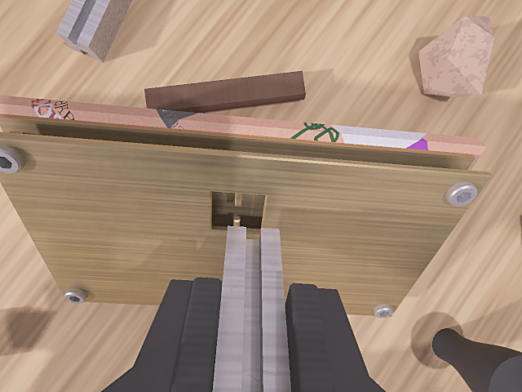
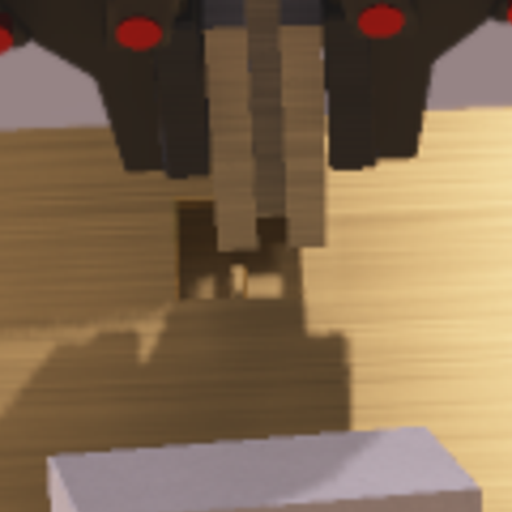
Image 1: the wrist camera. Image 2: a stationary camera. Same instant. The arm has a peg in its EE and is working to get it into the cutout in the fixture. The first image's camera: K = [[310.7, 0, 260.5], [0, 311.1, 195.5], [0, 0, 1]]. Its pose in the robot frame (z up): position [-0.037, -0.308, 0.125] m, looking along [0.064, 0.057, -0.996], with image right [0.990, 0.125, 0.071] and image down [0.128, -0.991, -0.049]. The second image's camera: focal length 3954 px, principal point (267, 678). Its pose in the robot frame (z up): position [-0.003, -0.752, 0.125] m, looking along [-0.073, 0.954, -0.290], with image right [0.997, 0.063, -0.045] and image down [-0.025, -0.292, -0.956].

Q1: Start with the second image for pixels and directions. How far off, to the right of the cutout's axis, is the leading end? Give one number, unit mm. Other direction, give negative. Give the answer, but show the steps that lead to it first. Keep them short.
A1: Leading end at (271, 203), cutout at (238, 245)
Gap along the axis ≈ 9.0 mm
Pushed straight in, it lands at (274, 251)
Its miss has a component of 35.6 px to the right
Scale that way ≈ 8.81 px/mm
Offset = 35.6 / 8.81 = 4.0 mm
Answer: 4.0

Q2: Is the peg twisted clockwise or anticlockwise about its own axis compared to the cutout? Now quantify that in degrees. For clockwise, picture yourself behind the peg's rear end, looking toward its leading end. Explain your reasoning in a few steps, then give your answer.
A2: Across its leading end, its midline runs from (217, 205) to (325, 201)
Matched to the cutout, that would run from (217, 205) to (325, 201)
So it's rolled about 0°
Answer: 0°

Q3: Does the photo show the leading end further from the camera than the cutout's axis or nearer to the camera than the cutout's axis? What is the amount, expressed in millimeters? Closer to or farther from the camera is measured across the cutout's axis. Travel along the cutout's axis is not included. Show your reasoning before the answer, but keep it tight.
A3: The second image: leading end at (271, 203), cutout at (238, 245)
The first image: leading end at (251, 243), cutout at (237, 214)
Let g be the gap along the axis, d the offset away from the second image's camera, and s the offset to the right in the second image
s ≈ 4.0 mm
In the second image it looks 4.3 mm out along the axis: 0.59 g + 0.81 d - 0.01 s = 4.3
In the first image it looks 7.0 mm out along the axis: 0.69 g - 0.72 d - 0.03 s = 7.0
Solving: g = 9.0 mm, d = -1.2 mm
Answer: nearer, 1.2 mm

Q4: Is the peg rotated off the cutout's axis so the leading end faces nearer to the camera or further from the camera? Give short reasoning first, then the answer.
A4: If it were straight, the peg would be seen about 37° from end-on
It's seen about 35° from end-on
Its rear end leans 37 - 35 = 2° nearer to the camera, so its leading end points further from the camera
Answer: further
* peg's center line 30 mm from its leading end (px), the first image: (249, 379)
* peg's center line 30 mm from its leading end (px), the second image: (264, 39)
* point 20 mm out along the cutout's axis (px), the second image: (230, 136)
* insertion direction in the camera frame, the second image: [0.04, 0.50, 0.87]
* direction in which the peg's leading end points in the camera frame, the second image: [0.03, 0.47, 0.88]
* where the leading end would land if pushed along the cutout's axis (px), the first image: (252, 218)

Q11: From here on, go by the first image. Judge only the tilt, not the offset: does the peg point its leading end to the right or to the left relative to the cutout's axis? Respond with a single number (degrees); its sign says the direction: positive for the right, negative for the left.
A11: 0
